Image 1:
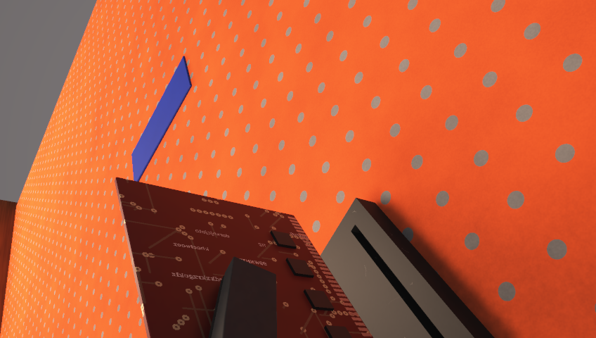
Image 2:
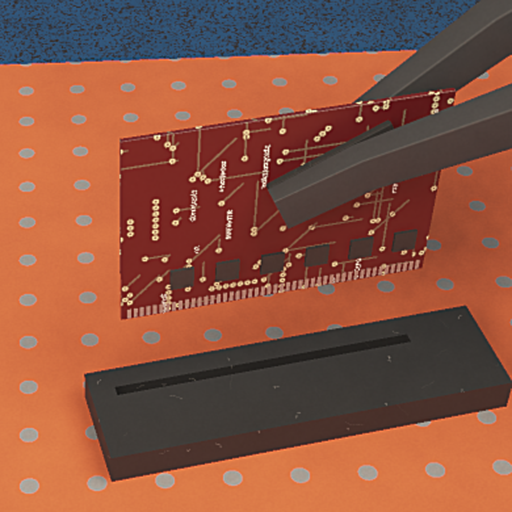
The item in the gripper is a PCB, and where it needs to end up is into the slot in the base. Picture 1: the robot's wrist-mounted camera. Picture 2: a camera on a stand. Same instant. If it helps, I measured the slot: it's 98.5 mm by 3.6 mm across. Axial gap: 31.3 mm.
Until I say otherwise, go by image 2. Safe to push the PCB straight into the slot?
Yes. It's lined up and straight, so guide it straight in.
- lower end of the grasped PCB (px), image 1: (353, 311)
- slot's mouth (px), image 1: (421, 316)
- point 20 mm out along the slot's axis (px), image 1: (379, 312)
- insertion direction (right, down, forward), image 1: [0.80, 0.22, 0.56]
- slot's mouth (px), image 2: (264, 364)
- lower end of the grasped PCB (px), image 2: (273, 292)
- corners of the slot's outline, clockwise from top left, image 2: (116, 386), (405, 334), (409, 342), (119, 394)
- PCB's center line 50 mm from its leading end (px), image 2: (286, 162)
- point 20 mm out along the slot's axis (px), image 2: (269, 319)
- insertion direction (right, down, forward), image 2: [0.02, 0.72, 0.69]
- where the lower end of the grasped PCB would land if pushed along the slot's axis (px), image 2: (266, 363)
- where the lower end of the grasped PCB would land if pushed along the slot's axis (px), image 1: (422, 317)
